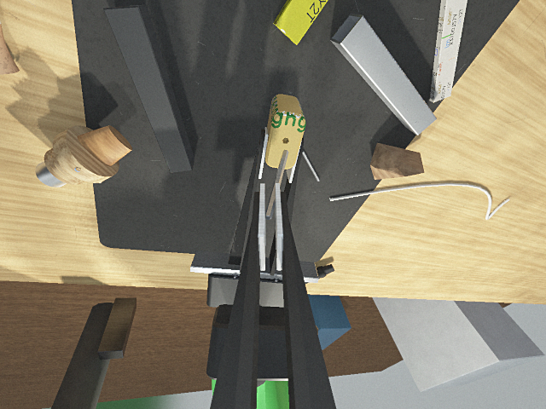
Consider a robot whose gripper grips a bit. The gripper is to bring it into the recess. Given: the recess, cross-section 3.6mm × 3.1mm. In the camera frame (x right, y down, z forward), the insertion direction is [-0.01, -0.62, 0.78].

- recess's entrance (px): (285, 140)
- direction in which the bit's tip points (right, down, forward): [0.21, -0.74, 0.64]
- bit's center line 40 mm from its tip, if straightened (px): (291, 199)
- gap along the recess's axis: 9 mm
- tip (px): (285, 151)
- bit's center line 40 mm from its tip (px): (269, 210)
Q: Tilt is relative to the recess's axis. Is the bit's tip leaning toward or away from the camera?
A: It's leaning toward the camera.
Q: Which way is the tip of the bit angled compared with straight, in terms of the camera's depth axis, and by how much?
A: Toward the camera, 9°
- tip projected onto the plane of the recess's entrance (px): (284, 144)
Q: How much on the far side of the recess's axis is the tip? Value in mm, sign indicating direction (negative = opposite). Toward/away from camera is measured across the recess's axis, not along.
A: 2
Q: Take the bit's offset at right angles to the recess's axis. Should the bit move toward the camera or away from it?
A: toward
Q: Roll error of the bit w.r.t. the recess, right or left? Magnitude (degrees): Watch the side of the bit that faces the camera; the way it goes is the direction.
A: Unclear from this view: somewhere between 38 degrees left and 5 degrees right. A closer look or another angle would help.
